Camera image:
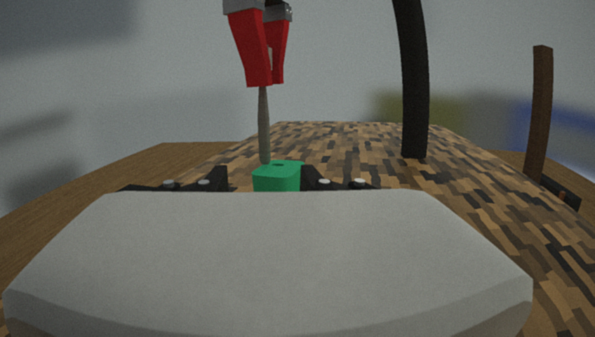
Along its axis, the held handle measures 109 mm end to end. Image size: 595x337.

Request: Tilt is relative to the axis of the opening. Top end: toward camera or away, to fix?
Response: toward
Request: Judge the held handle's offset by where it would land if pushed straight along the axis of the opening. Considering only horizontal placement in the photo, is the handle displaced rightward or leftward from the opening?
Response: It's displaced leftward.
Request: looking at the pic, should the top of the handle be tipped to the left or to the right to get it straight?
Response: left
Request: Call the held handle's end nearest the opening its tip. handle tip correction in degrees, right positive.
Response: 1.6
